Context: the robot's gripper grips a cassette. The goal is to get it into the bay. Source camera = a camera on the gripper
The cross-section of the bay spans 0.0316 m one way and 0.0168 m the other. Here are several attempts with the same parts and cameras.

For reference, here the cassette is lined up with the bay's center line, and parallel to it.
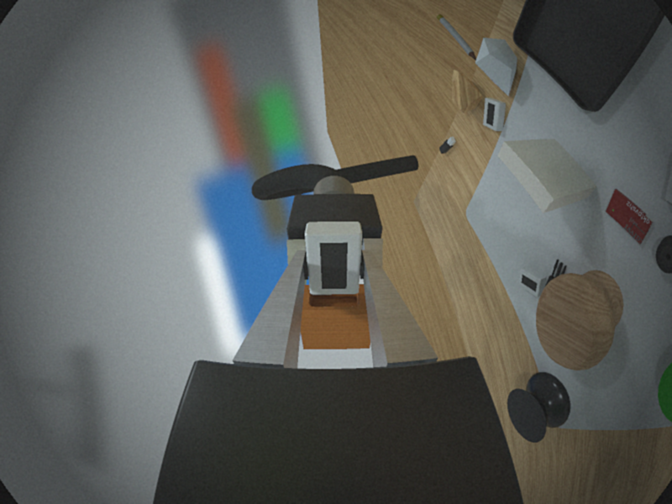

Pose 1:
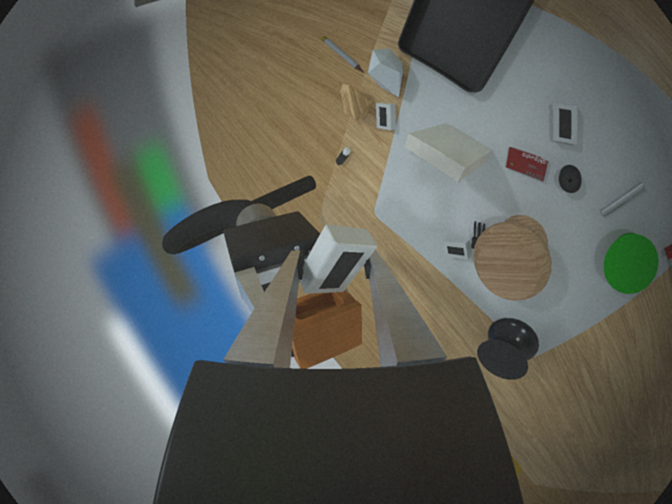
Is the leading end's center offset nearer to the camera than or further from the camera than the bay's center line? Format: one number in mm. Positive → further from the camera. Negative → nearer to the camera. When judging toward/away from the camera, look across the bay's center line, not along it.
6
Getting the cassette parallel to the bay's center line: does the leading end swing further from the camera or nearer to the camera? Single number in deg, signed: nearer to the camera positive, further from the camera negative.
18
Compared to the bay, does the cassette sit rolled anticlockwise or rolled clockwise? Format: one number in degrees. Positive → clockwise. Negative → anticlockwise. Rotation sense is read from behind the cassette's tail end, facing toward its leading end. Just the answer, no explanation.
1
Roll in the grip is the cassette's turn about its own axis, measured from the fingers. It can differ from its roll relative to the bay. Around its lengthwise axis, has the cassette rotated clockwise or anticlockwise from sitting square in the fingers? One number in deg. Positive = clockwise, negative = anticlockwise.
-24
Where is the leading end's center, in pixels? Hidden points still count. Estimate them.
(321, 283)
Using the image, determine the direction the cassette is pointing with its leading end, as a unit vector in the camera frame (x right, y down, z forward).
[-0.44, 0.69, 0.58]
